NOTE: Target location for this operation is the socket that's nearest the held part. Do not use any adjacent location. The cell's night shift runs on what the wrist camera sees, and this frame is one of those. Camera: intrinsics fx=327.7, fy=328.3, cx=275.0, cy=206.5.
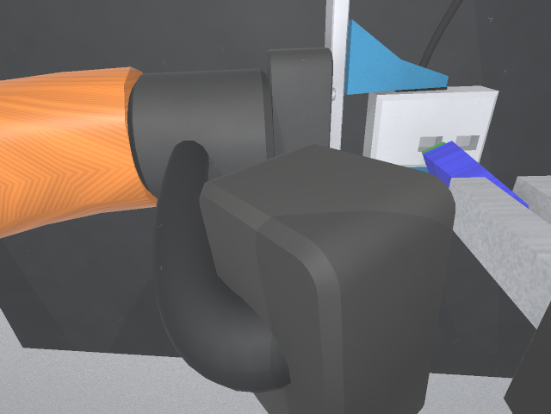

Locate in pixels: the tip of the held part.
(433,152)
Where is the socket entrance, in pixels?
(430,144)
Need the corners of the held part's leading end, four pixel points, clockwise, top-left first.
(421,151), (442,141), (446,154), (425,163)
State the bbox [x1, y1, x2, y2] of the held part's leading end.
[421, 141, 446, 163]
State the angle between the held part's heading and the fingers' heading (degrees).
1
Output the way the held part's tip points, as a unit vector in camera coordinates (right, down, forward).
[0.01, -0.48, 0.88]
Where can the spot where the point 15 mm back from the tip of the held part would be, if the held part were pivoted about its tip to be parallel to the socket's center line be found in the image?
(450,165)
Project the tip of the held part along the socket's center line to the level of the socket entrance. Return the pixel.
(429,148)
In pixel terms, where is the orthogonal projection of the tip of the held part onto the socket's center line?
(434,147)
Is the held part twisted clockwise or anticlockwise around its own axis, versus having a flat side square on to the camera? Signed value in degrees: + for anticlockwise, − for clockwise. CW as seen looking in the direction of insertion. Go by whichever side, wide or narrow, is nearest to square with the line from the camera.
-27
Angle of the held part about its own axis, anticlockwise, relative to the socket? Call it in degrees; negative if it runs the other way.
26
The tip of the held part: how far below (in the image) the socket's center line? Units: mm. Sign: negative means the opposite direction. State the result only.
2.2
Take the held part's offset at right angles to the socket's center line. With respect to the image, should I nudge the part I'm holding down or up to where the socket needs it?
up
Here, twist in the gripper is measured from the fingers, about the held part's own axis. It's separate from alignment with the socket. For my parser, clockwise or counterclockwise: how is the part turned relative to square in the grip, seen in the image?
counterclockwise
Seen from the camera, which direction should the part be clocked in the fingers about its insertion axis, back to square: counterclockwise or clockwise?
clockwise
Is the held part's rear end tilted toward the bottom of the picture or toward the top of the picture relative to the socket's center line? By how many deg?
0°
